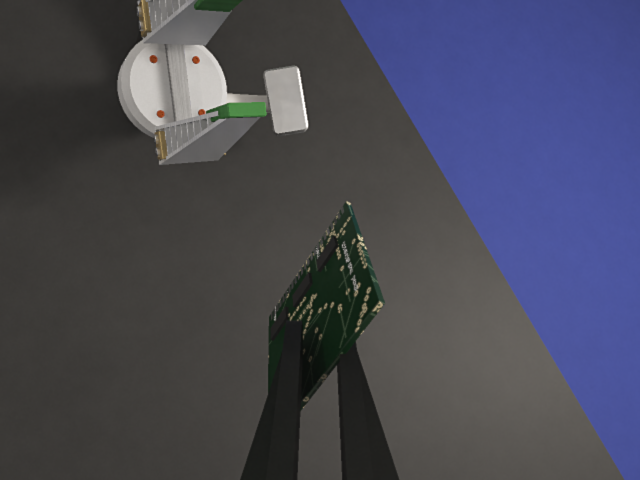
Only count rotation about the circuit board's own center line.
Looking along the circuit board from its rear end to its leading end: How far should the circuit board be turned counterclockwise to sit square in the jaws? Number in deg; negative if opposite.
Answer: +31
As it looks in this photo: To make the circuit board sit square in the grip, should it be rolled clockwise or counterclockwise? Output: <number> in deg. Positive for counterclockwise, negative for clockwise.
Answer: +31
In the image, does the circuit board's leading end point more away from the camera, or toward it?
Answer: Away
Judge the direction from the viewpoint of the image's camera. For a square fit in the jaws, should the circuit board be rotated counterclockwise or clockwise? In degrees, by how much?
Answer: 31 deg counterclockwise
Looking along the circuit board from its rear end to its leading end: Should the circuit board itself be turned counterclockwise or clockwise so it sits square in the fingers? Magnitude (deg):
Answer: 31 deg counterclockwise
